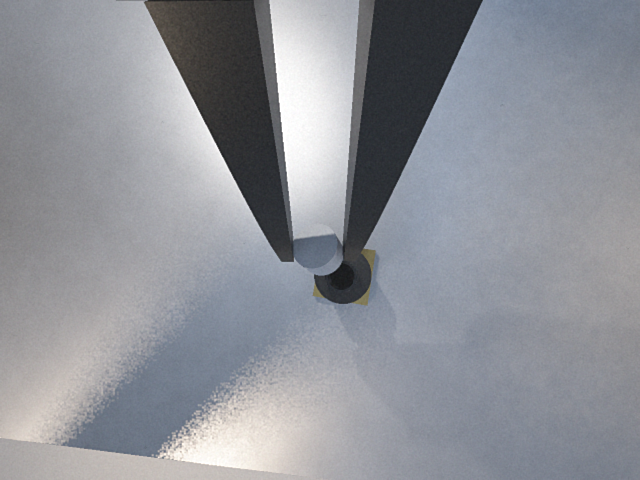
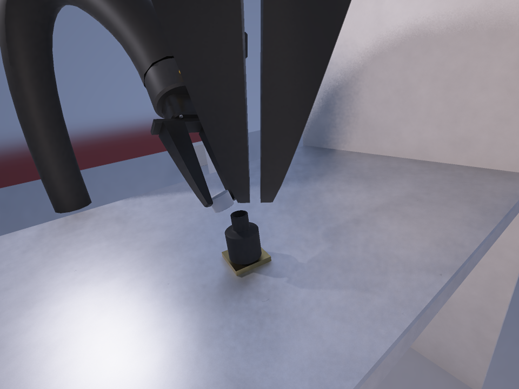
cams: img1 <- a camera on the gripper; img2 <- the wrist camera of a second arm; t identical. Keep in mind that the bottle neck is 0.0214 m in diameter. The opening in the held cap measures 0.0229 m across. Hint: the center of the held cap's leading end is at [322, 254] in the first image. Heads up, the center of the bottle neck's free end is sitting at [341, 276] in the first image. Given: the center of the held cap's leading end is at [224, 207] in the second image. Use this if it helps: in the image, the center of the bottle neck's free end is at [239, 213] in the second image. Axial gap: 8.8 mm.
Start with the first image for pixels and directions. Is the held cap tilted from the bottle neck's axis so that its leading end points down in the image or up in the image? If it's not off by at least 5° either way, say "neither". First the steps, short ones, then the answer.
Leading end at [322, 254]
10 mm back along its center line: [318, 249]
If it were straight, that would be at [320, 253]
The difference has a component of 4.5 px up in the image
At about 1.69 px/mm, that's 4.5 / 1.69 = 2.7 mm
Its rear end leans asin(2.7 / 10) = 16° that way, so its leading end points down in the image
Answer: down

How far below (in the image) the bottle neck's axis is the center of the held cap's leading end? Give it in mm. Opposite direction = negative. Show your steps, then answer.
Leading end at [322, 254], bottle neck at [341, 276]
Gap along the axis ≈ 8.8 mm
Pushed straight on, it lands at [324, 255]
Its miss has a component of 21.4 px up in the image
Scale that way ≈ 1.52 px/mm
Offset = 21.4 / 1.52 = 14.1 mm
Answer: -14.1

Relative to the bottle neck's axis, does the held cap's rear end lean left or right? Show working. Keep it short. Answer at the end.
Leading end at [322, 254]
10 mm back along its center line: [318, 249]
If it were straight, that would be at [320, 253]
The difference has a component of 3.0 px left
At about 1.68 px/mm, that's 3.0 / 1.68 = 1.8 mm
Its rear end leans asin(1.8 / 10) = 10° that way, so its leading end points right
Answer: left
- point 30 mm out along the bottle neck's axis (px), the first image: [338, 279]
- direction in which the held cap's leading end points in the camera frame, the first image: [0.30, 0.31, 0.90]
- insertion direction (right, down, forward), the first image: [0.12, 0.05, 0.99]
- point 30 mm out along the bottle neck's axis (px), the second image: [235, 191]
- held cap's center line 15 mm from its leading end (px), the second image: [218, 196]
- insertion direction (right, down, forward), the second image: [0.12, 0.92, 0.37]
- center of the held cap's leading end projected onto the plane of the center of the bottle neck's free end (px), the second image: [225, 213]

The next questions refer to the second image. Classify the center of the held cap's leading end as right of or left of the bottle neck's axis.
left

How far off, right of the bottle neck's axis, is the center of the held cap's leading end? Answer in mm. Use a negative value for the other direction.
-16.3
